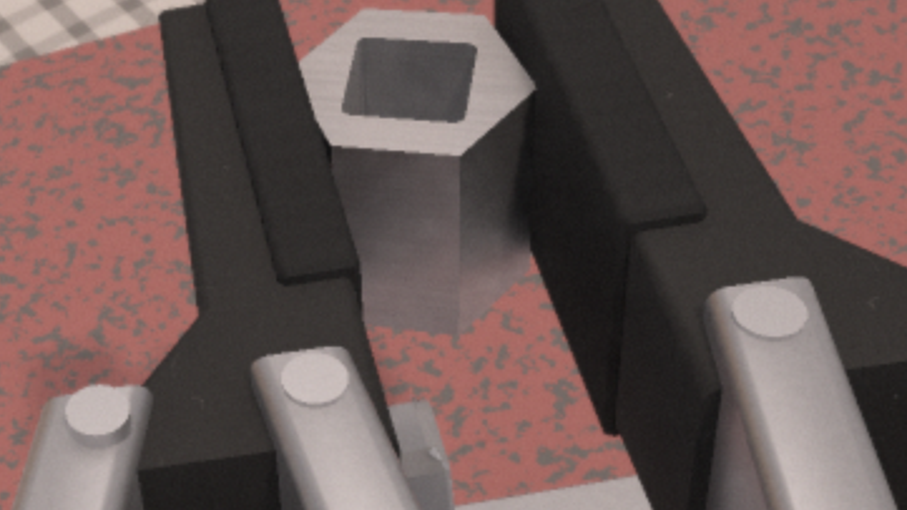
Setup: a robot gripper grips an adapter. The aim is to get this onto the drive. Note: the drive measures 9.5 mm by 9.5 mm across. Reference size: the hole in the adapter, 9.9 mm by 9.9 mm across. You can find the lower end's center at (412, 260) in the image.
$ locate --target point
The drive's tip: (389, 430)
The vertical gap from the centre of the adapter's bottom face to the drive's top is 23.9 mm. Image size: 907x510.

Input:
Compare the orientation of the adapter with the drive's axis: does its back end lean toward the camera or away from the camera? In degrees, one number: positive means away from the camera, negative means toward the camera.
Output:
-1.8
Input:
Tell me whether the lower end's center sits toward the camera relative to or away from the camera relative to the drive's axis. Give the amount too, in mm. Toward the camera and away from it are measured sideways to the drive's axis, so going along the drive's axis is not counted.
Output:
0 mm
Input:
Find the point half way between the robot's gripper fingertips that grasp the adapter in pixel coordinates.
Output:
(386, 69)
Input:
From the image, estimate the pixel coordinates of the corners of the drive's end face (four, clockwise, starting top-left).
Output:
(341, 408), (420, 394), (439, 453), (358, 467)
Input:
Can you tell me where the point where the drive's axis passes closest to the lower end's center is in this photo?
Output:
(367, 263)
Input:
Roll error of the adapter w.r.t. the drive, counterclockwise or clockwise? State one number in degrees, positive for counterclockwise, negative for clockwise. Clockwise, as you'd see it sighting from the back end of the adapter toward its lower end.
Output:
-20.8
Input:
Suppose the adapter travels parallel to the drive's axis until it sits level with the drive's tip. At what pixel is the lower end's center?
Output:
(431, 428)
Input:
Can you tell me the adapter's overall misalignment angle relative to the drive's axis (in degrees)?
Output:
3.9 degrees
